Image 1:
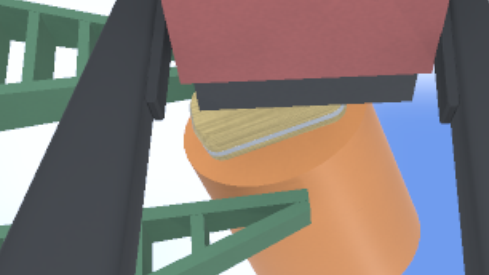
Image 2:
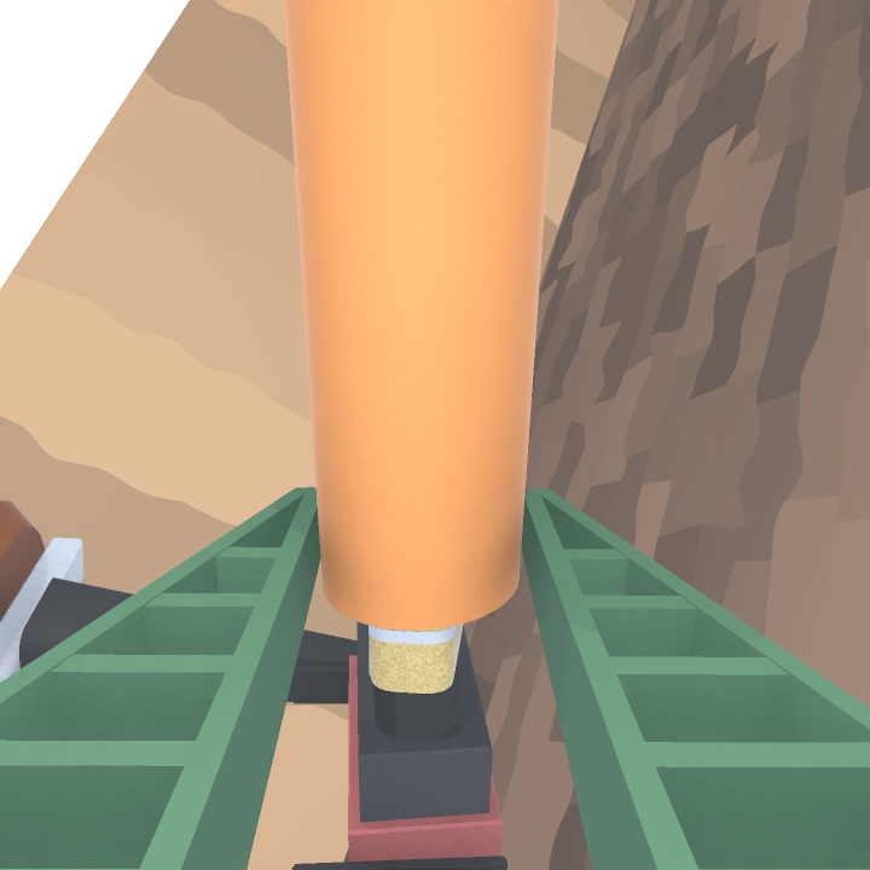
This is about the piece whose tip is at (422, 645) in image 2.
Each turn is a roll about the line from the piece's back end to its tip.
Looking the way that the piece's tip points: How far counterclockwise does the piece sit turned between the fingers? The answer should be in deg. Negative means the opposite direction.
-7
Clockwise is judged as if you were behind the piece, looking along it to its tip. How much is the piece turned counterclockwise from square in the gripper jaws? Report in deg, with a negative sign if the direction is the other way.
-7
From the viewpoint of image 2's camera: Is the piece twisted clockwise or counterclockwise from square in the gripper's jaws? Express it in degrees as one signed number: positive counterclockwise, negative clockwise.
-7
